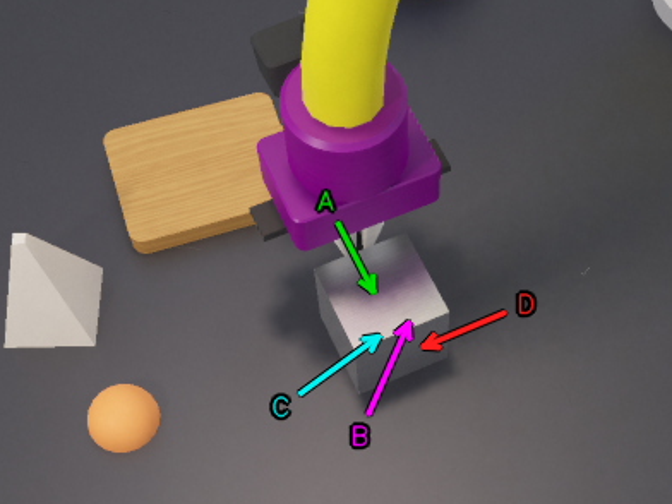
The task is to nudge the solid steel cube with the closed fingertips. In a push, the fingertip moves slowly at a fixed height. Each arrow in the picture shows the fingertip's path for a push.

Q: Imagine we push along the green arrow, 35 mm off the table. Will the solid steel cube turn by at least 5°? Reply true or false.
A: false
